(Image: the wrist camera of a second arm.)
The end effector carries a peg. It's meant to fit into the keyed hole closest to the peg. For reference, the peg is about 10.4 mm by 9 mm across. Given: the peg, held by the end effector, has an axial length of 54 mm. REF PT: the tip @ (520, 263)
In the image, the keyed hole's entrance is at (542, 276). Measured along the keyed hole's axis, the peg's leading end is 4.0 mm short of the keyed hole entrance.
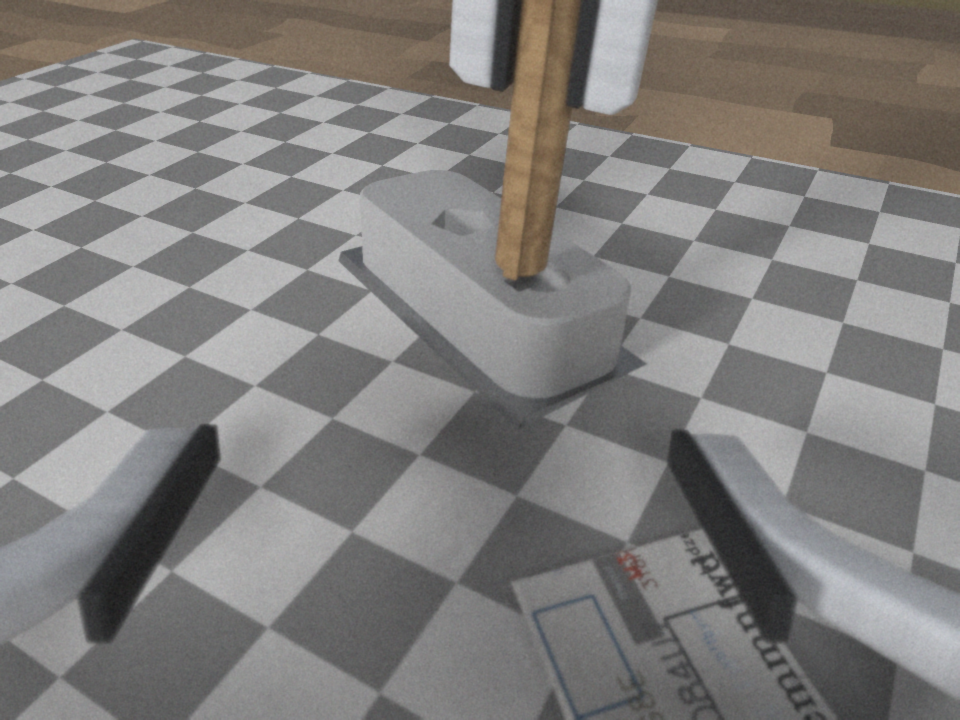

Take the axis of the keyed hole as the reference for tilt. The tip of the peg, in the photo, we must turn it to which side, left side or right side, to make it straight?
right

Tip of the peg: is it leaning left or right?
Left.

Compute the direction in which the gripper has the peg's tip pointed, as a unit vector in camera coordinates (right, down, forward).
[-0.08, 0.76, 0.65]

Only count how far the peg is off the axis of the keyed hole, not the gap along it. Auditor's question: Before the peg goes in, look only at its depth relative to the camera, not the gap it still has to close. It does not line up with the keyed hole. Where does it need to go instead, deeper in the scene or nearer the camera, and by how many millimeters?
Deeper in the scene, 3.4 mm

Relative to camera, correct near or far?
Far

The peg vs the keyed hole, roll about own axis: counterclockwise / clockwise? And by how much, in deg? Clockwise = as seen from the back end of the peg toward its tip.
Counterclockwise, 34°

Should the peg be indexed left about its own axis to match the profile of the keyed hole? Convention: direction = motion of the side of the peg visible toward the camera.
Yes

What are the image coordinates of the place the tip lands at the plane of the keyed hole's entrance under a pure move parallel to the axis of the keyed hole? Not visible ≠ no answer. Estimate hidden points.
(519, 283)

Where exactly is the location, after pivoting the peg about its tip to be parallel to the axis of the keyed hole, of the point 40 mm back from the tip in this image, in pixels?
(543, 11)

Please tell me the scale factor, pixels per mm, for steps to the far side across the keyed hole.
2.8

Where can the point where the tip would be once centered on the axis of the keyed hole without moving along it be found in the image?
(544, 256)

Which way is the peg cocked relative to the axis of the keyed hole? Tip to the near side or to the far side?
Far side

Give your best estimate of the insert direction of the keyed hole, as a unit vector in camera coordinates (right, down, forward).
[-0.05, 0.81, 0.59]
